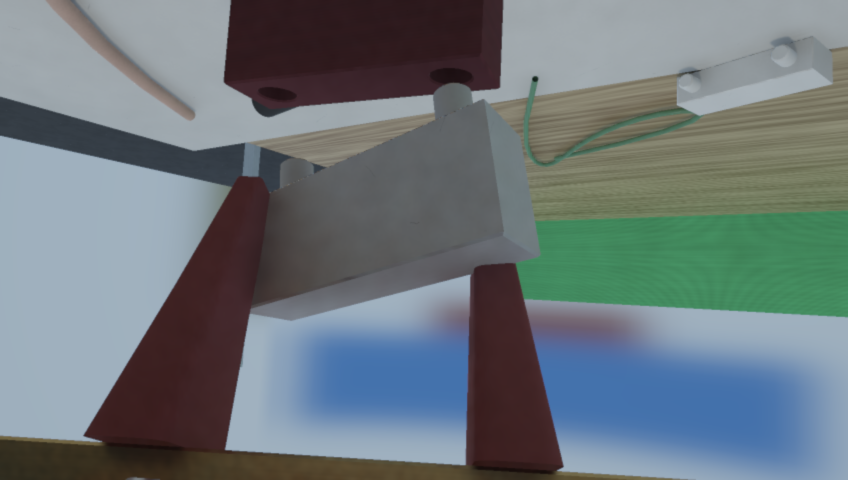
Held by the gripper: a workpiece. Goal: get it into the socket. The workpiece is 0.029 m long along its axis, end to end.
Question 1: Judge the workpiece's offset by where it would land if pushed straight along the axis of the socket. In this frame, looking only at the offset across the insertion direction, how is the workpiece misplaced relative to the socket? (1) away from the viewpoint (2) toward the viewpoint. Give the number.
2
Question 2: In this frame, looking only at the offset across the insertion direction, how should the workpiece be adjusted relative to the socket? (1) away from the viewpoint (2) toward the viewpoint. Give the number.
1
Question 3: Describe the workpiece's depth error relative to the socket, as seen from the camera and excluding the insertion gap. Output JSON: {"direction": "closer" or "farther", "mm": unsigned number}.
{"direction": "closer", "mm": 1.1}
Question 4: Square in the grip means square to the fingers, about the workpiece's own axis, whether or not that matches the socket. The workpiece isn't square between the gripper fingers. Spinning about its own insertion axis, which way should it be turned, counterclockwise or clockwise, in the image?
clockwise
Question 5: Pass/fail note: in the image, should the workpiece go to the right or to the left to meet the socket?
To the left
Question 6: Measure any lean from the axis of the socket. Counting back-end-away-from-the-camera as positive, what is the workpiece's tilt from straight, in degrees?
-16 degrees
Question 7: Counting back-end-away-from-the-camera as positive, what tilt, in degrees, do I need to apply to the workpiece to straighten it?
16 degrees
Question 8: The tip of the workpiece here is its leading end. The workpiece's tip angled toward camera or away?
away
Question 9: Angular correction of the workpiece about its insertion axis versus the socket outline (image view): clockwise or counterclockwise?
clockwise
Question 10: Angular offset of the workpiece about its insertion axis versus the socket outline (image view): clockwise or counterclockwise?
counterclockwise
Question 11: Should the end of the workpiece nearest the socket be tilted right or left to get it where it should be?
right
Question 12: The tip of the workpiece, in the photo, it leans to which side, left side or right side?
left
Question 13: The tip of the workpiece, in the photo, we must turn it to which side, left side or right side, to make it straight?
right
